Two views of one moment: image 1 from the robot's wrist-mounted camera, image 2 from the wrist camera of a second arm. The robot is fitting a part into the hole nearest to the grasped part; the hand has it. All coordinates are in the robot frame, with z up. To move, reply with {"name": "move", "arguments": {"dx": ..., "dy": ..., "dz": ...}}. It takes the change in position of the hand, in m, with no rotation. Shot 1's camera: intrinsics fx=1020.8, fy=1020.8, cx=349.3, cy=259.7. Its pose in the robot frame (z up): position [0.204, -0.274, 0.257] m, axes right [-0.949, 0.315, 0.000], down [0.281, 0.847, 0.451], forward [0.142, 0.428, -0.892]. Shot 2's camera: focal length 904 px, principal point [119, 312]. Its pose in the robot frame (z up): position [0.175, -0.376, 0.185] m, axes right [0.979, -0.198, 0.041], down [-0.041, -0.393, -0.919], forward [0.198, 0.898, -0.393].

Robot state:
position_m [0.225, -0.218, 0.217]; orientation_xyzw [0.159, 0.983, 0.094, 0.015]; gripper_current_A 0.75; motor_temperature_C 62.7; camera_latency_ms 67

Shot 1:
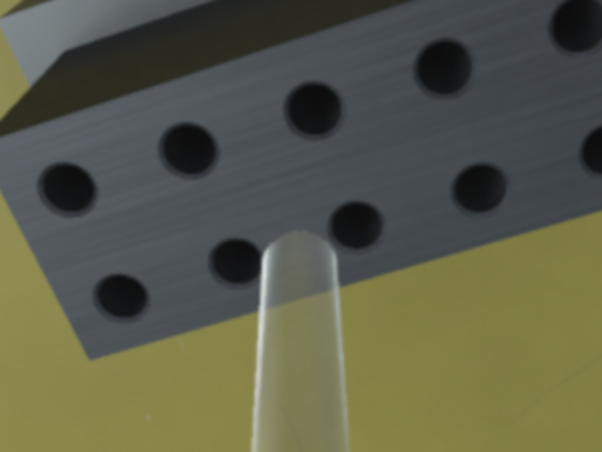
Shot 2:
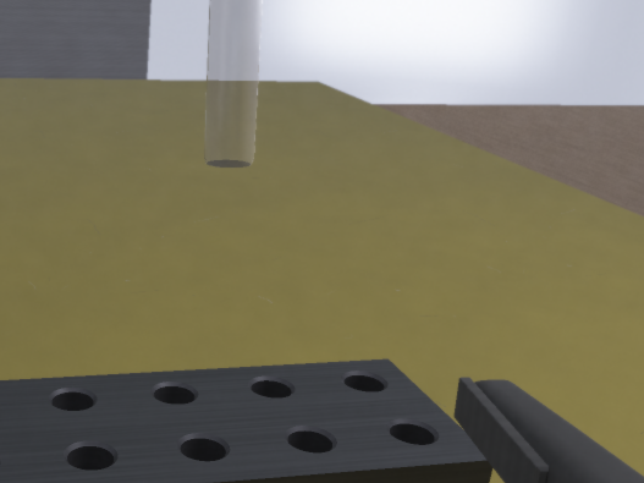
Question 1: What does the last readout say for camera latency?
67 ms
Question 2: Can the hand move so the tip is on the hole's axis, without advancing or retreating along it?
{"name": "move", "arguments": {"dx": 0.000, "dy": 0.001, "dz": 0.000}}
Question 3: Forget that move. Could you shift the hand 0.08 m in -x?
{"name": "move", "arguments": {"dx": -0.080, "dy": 0.000, "dz": 0.000}}
